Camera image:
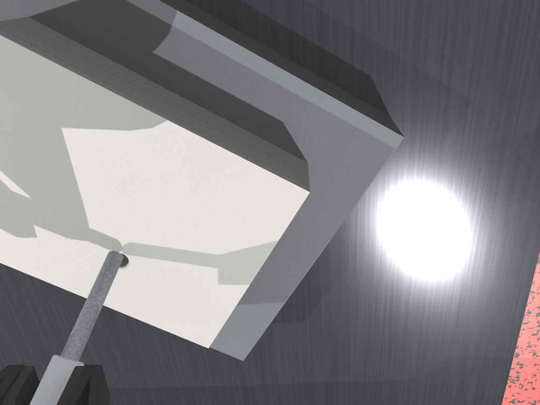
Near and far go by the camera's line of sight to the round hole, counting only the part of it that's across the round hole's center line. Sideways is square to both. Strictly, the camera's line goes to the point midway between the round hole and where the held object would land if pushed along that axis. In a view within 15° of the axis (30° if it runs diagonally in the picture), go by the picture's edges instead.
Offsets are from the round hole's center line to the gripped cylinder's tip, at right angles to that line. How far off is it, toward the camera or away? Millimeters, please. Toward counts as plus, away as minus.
+4 mm
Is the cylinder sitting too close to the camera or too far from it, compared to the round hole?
Too close
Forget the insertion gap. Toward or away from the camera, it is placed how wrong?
Too much toward the camera
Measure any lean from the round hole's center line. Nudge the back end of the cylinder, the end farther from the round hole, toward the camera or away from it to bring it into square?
Toward the camera
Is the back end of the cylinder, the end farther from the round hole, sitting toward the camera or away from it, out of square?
Away from it
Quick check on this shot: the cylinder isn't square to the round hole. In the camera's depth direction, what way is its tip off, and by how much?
Toward the camera, 20°
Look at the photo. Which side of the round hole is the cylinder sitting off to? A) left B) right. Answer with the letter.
A
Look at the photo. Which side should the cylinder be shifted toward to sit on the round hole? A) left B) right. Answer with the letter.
B
